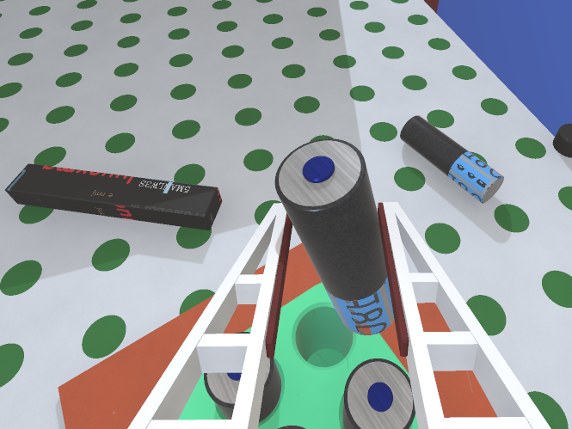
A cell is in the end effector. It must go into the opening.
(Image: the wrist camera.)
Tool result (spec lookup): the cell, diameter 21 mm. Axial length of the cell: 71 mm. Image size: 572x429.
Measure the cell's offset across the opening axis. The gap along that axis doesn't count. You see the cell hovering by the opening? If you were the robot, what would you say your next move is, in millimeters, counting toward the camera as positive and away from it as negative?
+3.4 mm
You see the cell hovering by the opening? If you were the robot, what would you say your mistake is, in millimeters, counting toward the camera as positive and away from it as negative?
-3.4 mm
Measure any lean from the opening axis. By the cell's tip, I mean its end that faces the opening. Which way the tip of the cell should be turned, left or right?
It should be turned to the left.
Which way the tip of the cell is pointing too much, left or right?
It points too much to the right.
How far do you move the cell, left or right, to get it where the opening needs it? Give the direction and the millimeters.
15.1 mm left
